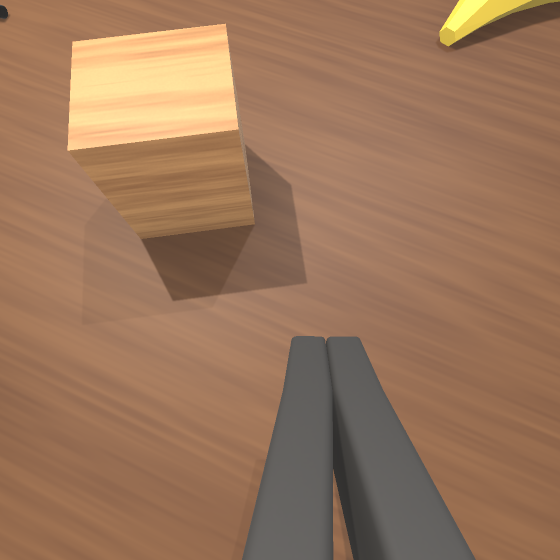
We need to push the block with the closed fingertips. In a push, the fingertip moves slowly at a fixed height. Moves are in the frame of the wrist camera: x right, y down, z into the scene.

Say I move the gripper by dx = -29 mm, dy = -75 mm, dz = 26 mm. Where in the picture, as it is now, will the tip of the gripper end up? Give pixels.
(231, 135)

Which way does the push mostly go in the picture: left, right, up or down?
up

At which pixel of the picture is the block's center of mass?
(177, 146)

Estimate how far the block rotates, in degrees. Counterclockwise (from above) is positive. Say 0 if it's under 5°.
24
